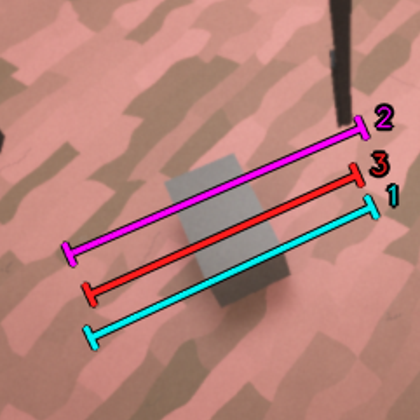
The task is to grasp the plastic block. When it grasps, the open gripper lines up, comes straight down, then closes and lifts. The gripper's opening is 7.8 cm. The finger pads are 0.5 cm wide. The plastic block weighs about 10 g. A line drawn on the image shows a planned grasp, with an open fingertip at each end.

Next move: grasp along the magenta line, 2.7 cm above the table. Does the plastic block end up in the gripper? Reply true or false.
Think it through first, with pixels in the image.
Open fingertips: (69, 254) and (361, 127)
Way in: clear.
Between the pads: nothing. They close 1.1 cm short of it.
Answer: false
